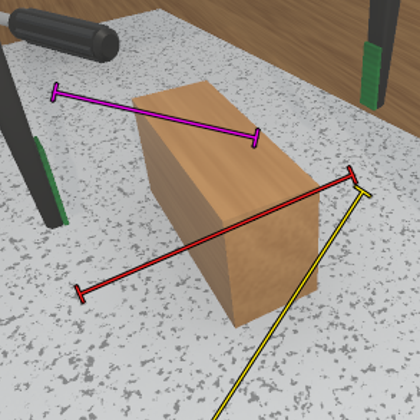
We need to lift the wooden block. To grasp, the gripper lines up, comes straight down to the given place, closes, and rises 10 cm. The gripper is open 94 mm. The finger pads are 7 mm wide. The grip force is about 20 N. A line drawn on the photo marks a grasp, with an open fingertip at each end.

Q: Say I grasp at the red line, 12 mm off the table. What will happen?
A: It's held firmly, and lifts cleanly.
